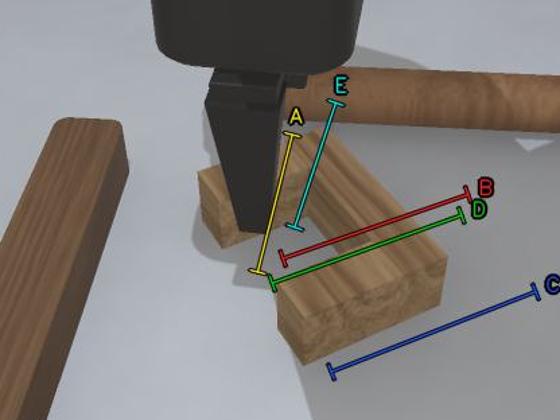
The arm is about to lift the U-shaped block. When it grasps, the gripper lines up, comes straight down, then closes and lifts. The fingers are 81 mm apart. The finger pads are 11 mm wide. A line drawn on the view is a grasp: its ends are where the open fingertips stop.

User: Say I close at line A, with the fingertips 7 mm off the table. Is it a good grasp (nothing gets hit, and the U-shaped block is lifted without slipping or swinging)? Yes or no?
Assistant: Yes
